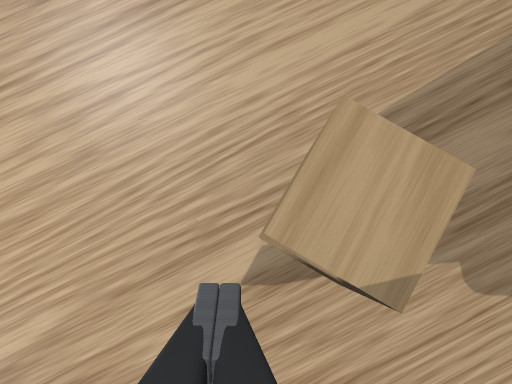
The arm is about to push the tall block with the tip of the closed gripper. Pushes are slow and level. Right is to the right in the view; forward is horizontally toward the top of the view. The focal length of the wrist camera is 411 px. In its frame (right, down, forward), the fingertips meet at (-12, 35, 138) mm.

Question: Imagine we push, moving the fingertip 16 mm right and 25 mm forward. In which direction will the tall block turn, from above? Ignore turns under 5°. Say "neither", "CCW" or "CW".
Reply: CW

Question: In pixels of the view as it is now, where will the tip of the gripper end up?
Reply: (268, 220)

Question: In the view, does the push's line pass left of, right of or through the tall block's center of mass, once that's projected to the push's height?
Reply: Left of it
